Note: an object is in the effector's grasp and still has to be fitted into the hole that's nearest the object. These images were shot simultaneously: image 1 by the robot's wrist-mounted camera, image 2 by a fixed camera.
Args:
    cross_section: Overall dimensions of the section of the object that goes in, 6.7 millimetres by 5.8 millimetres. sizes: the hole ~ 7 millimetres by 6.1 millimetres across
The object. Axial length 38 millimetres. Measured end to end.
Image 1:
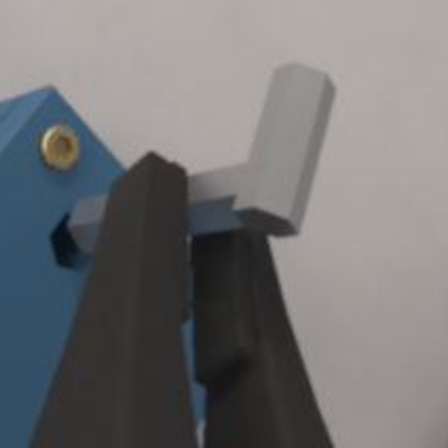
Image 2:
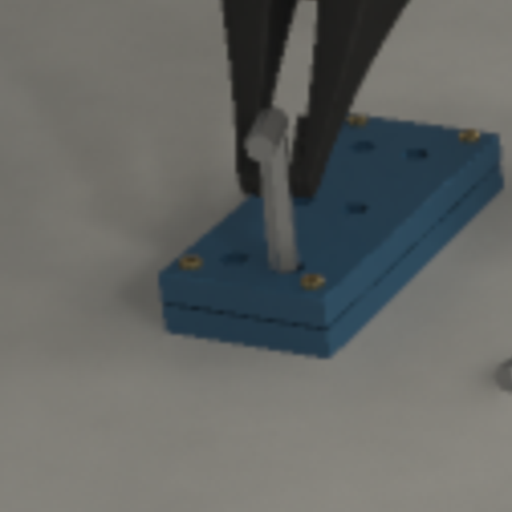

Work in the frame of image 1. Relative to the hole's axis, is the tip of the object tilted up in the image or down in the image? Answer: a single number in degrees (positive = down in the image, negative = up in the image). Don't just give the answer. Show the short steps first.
Tip at (90, 225)
30 mm back along its center line: (244, 195)
If it were straight, that would be at (248, 200)
The difference has a component of 5.0 px up in the image
At about 10.63 px/mm, that's 5.0 / 10.63 = 0.5 mm
Its back end leans asin(0.5 / 30) = 1° that way, so its tip points down in the image
Final answer: 1

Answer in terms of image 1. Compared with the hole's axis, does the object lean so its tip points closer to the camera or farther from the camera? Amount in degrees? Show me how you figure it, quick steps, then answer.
Tip at (90, 225)
30 mm back along its center line: (244, 195)
If it were straight, that would be at (248, 200)
The difference has a component of 3.3 px closer to the camera
At about 7.74 px/mm, that's 3.3 / 7.74 = 0.4 mm
Its back end leans asin(0.4 / 30) = 1° that way, so its tip points farther from the camera
Final answer: 1° farther

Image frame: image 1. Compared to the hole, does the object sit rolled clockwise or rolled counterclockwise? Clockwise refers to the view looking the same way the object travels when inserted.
Counterclockwise
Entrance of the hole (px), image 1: (74, 242)
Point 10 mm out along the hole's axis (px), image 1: (120, 236)
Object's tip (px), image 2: (284, 267)
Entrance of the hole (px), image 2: (289, 267)
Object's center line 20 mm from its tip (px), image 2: (277, 186)
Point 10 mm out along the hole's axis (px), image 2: (285, 227)
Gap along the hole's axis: 1.1 mm
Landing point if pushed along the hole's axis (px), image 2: (284, 272)
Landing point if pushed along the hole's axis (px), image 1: (85, 225)

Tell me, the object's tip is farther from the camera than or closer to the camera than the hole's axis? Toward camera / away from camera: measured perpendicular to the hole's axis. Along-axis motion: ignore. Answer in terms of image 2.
Closer

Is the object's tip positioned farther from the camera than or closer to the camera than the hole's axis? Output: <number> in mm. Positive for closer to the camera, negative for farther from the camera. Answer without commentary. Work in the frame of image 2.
2.2
